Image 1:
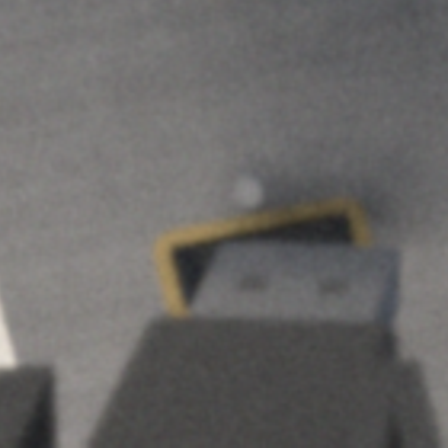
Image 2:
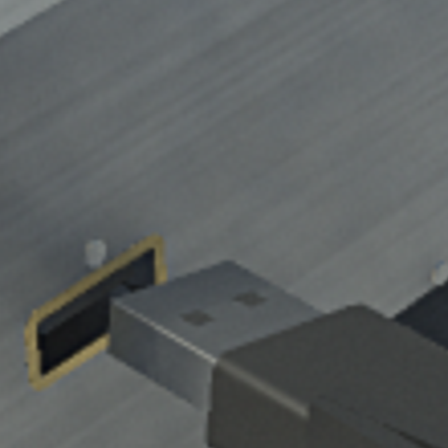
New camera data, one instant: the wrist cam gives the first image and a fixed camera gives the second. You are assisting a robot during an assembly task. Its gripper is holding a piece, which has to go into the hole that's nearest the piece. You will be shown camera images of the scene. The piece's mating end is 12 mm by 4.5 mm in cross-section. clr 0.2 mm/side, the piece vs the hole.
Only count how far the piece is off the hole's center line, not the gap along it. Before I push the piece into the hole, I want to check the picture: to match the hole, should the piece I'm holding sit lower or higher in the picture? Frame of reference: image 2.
lower
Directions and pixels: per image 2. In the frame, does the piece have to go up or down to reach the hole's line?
It has to go down in the frame.
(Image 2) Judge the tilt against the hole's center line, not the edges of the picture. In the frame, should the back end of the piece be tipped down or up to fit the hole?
up
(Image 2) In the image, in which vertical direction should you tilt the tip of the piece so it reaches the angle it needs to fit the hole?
Down
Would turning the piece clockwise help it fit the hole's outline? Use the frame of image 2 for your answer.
No.
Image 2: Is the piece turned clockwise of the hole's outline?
Yes.
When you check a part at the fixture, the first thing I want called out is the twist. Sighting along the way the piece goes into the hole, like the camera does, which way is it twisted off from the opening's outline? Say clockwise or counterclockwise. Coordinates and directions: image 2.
clockwise
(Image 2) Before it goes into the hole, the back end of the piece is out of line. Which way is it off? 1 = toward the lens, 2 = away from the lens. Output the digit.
1
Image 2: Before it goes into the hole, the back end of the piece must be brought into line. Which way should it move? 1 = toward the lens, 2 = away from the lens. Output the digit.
2
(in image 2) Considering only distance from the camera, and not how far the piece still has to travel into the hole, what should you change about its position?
Move it closer to the camera
